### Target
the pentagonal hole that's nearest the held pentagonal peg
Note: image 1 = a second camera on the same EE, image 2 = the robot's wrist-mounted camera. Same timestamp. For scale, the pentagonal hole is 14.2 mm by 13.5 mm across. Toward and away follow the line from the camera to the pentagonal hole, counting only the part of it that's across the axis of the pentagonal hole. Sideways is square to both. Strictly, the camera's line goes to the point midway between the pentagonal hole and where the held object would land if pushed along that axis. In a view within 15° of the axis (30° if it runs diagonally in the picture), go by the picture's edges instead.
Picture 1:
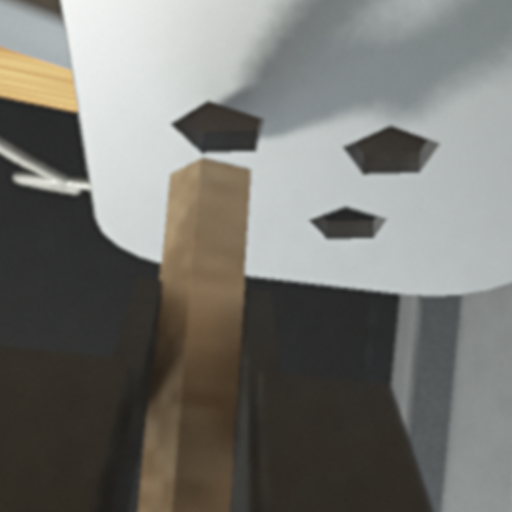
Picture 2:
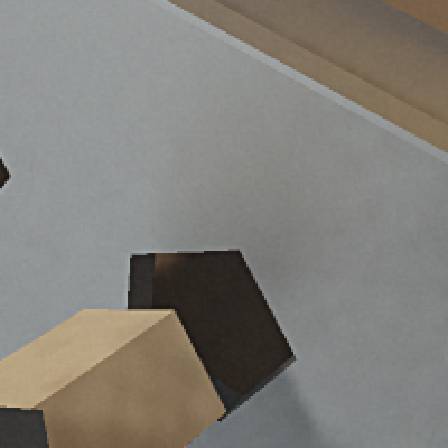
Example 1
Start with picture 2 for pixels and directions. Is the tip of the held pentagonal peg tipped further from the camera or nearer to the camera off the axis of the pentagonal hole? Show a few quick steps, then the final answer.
If it were straight, the held pentagonal peg would be seen about 42° from end-on
It's seen about 45° from end-on
Its back end leans 45 - 42 = 3° further from the camera, so its tip points nearer to the camera
Answer: nearer
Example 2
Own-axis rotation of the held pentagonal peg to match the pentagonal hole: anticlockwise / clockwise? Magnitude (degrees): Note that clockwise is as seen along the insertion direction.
clockwise, 2°
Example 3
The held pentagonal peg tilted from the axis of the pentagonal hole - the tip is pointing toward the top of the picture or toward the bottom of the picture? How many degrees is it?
down, 4°
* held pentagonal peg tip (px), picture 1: (214, 174)
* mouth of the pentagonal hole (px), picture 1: (219, 130)
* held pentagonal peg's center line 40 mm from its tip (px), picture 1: (192, 456)
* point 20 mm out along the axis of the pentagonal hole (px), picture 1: (207, 254)
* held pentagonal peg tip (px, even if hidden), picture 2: (149, 377)
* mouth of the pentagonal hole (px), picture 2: (200, 330)
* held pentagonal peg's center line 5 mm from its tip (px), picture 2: (103, 411)
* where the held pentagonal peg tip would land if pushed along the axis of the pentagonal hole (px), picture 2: (201, 328)
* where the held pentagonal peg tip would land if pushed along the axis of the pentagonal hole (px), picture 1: (218, 130)
